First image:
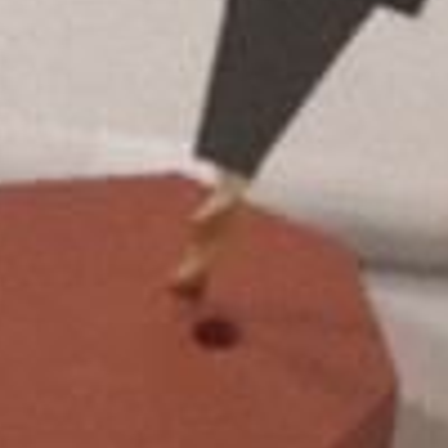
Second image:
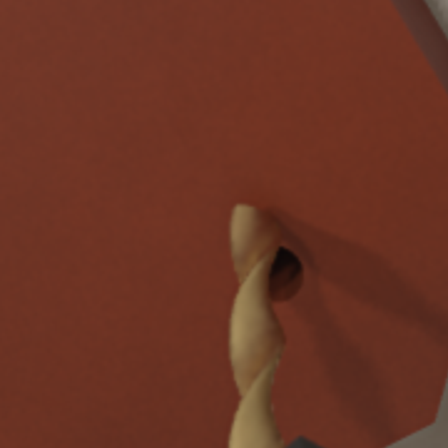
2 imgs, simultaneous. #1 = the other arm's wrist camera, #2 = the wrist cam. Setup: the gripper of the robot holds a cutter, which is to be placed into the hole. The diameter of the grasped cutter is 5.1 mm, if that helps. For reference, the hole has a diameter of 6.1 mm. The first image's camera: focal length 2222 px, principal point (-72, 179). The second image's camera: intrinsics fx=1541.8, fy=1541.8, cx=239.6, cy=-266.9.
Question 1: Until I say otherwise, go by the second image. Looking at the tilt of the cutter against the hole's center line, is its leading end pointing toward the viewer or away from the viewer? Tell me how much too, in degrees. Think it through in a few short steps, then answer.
If it were straight, the cutter would be seen about 25° from end-on
It's seen about 43° from end-on
Its tail end leans 43 - 25 = 18° away from the viewer, so its leading end points toward the viewer
Final answer: 18 deg toward
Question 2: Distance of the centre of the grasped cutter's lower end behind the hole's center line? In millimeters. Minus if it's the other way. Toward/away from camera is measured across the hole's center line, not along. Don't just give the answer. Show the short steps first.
The second image: leading end at (255, 218), hole at (273, 274)
The first image: leading end at (182, 292), hole at (217, 333)
Let g be the gap along the axis, d the offset away from the second image's camera, and s the offset to the right in the second image
s ≈ -2.7 mm
In the second image it looks -4.8 mm out along the axis: 0.44 g + 0.9 d + 0.02 s = -4.8
In the first image it looks 4.6 mm out along the axis: 0.77 g - 0.61 d + 0.18 s = 4.6
Solving: g = 1.7 mm, d = -6.1 mm
Final answer: -6.1
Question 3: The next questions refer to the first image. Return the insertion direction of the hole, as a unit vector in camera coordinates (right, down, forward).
[0.03, 0.82, 0.58]
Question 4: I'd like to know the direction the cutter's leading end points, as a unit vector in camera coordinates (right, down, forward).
[-0.16, 0.62, 0.77]
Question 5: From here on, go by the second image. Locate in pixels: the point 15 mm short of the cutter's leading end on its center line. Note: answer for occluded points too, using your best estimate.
(257, 337)
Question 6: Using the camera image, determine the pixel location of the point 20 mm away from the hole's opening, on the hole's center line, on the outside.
(255, 380)
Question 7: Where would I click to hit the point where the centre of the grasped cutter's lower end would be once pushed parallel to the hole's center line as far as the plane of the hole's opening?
(257, 210)
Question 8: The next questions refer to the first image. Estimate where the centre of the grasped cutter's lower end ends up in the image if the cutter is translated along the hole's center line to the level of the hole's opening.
(182, 304)
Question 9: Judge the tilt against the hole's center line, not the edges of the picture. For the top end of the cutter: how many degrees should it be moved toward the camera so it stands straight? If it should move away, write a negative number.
-15°
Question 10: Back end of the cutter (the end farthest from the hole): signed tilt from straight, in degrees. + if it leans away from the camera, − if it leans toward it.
-15°
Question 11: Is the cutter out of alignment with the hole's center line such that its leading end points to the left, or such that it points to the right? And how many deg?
13 deg left
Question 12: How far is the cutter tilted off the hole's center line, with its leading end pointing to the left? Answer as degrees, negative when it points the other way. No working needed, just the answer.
13
